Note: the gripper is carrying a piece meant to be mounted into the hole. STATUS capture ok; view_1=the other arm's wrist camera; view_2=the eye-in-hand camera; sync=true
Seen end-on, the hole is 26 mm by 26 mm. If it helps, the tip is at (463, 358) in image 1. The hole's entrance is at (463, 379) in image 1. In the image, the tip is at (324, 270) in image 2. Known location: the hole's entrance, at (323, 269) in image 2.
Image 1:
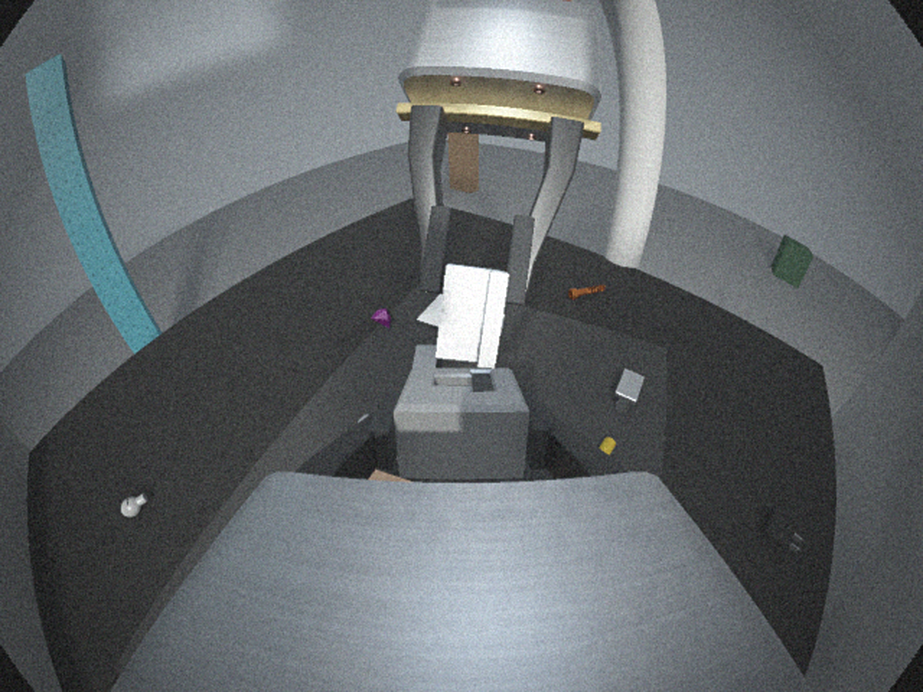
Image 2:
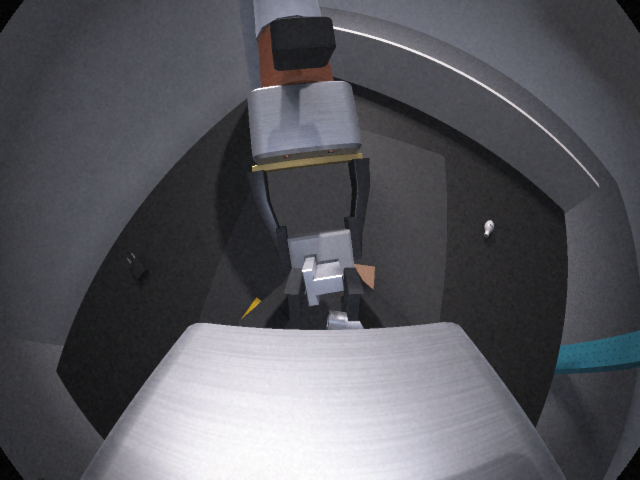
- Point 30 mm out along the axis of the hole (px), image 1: (463, 313)
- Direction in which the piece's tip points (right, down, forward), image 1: [-0.12, 0.96, 0.25]
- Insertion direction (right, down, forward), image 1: [0.00, 0.97, 0.25]
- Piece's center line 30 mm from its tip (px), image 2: (324, 282)
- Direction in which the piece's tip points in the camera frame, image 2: [0.02, -0.12, 0.99]
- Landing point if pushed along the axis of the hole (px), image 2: (322, 267)
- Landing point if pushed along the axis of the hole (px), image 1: (463, 381)
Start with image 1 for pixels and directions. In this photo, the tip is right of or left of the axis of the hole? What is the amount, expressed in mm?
Right, 0.2 mm
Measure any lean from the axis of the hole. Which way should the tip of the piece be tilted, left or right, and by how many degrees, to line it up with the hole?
Right, 7.1 degrees
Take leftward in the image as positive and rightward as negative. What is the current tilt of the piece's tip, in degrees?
7.1°
